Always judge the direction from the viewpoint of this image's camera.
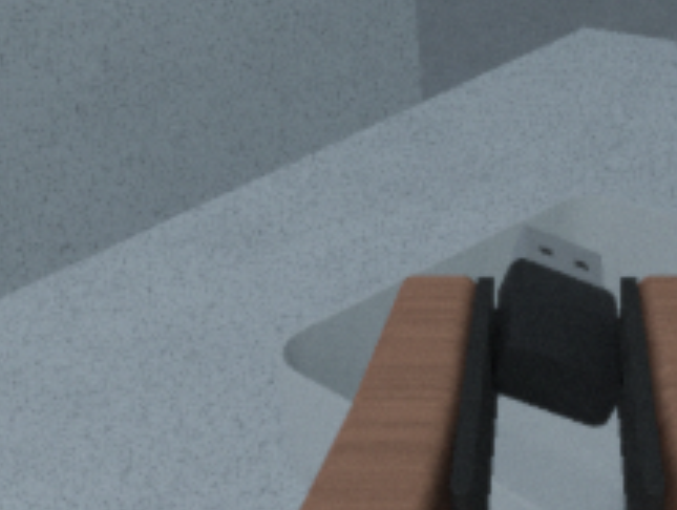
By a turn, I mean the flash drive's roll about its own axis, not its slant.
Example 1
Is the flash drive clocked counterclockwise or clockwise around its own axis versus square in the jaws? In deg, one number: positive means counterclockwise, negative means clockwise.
-23.9
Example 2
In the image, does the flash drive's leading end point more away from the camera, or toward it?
Away
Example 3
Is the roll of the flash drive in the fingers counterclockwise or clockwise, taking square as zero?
Clockwise
